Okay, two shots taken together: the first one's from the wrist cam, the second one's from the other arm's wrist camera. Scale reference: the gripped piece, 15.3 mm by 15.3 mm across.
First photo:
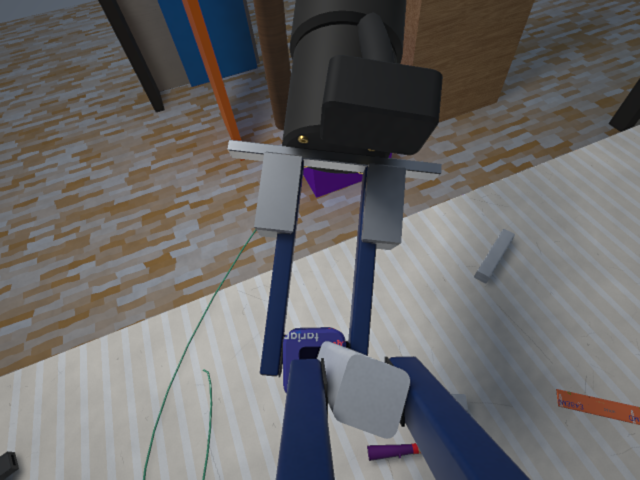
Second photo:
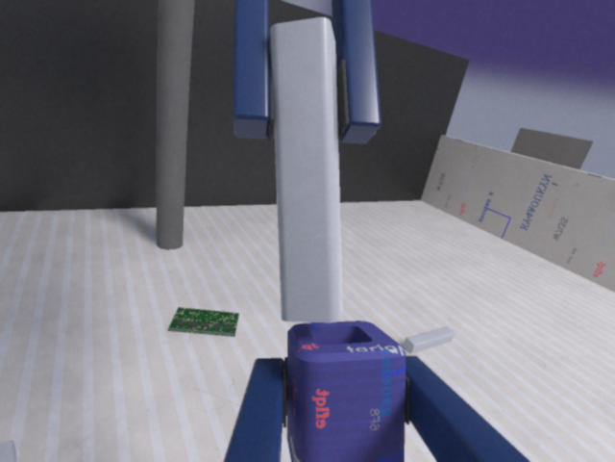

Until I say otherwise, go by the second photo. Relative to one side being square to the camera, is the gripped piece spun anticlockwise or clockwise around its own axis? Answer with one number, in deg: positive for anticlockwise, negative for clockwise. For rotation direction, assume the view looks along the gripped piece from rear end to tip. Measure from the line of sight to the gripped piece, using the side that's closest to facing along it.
-10.6
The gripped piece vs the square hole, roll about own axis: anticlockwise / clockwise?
Clockwise
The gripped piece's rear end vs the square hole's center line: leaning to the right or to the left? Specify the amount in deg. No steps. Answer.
Left, 2.1°
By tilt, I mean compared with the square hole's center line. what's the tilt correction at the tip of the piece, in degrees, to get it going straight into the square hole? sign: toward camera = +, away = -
+2.0°
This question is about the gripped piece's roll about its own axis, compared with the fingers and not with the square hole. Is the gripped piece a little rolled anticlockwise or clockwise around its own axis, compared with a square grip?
Clockwise
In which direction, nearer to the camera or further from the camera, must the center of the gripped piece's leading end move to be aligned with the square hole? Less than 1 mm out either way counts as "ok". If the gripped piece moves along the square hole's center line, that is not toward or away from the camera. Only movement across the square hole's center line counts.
Further
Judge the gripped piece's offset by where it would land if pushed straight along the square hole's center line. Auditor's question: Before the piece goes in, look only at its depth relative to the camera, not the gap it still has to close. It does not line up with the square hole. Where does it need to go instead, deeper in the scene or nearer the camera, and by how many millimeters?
Deeper in the scene, 3 mm
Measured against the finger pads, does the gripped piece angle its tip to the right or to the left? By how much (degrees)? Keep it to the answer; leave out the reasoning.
Right, 2.5°
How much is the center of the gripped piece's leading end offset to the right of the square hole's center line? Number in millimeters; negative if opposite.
-7
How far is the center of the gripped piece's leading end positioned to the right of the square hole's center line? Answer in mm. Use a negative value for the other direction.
-7
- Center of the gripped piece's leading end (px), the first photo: (334, 363)
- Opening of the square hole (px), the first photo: (316, 364)
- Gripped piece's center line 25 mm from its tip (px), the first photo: (342, 369)
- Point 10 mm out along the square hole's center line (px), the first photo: (316, 367)
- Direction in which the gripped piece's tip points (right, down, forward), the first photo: [-0.08, 0.23, 0.97]
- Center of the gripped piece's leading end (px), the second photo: (313, 313)
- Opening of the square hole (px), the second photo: (339, 334)
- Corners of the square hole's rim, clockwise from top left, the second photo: (307, 327), (357, 325), (375, 342), (317, 345)
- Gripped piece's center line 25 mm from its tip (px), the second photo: (310, 222)
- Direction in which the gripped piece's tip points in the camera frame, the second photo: [0.03, 1.00, 0.05]
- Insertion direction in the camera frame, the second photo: [-0.01, 1.00, 0.01]
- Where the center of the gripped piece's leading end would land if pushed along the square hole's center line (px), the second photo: (313, 337)
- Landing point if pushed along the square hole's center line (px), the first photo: (333, 361)
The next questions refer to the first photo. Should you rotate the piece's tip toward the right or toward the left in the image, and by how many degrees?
Toward the right, 2.5°
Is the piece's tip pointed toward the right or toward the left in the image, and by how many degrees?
Toward the left, 2.5°
